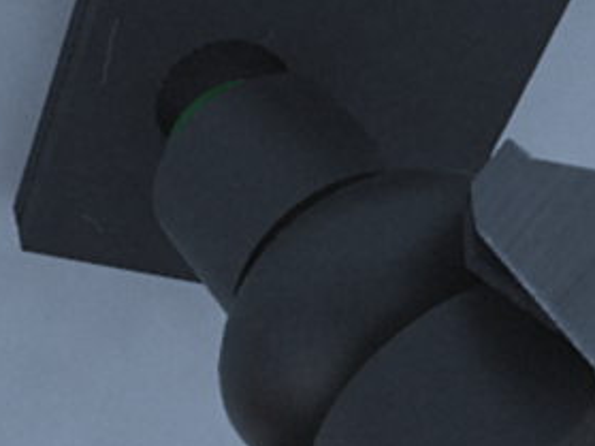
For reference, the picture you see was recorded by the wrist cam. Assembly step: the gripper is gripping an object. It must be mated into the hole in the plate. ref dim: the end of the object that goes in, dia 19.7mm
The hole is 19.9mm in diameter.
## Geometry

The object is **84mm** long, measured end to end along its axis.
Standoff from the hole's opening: 6.4 mm
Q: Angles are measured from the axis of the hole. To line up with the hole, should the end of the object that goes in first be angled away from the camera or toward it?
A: away
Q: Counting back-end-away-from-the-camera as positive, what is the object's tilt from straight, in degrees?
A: 15 degrees
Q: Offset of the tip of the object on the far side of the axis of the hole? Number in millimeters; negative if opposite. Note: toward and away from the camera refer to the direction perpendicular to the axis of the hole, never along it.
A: 0.5
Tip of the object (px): (228, 139)
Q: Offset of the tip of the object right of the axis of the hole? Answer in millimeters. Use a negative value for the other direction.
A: -1.8
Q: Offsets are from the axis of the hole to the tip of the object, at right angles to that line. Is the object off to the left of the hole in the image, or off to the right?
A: It's off to the left.
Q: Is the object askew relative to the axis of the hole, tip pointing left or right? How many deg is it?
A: Left, 10°
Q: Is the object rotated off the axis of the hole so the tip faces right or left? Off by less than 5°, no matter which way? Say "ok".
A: Left
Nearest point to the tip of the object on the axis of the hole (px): (238, 130)
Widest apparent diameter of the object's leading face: 136 px
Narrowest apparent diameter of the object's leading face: 96 px
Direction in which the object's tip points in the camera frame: [-0.57, -0.67, 0.48]
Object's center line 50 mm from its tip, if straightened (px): (335, 359)
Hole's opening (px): (228, 109)
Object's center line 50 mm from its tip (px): (436, 386)
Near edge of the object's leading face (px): (208, 91)
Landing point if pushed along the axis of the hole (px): (217, 117)
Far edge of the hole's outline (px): (255, 164)
